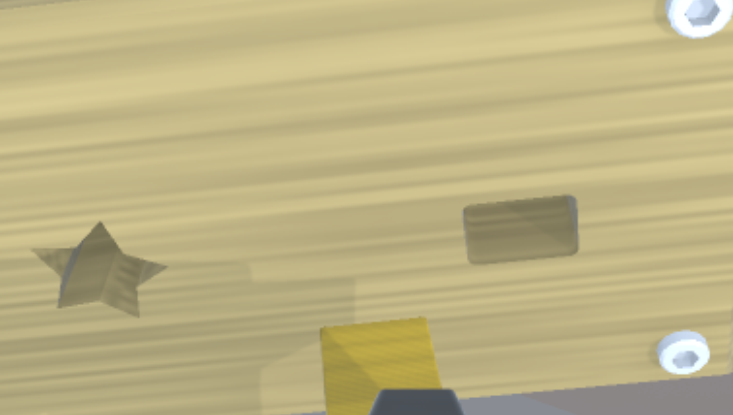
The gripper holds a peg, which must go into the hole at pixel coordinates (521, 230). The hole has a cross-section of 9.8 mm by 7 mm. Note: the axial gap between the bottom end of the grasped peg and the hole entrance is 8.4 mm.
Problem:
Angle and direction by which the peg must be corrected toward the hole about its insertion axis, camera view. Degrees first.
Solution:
7° counterclockwise
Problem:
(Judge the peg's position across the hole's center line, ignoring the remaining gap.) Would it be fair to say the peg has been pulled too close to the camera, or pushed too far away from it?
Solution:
pushed
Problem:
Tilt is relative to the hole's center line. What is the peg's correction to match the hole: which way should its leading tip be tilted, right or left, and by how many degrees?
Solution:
Right, 8 degrees
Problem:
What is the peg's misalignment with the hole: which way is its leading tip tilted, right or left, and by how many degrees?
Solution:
Left, 8 degrees
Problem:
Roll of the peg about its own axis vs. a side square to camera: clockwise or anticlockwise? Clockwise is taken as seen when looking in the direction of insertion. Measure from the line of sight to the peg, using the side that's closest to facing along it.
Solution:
clockwise
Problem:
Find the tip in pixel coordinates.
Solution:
(373, 344)
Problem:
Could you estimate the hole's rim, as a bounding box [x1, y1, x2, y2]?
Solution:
[460, 193, 579, 266]
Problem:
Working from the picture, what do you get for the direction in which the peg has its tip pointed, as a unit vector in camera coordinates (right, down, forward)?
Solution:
[-0.14, -0.51, 0.85]
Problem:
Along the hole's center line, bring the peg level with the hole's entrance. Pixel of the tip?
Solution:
(375, 270)
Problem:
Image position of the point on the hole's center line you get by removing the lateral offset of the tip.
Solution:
(532, 302)
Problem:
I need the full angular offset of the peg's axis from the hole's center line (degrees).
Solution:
8°
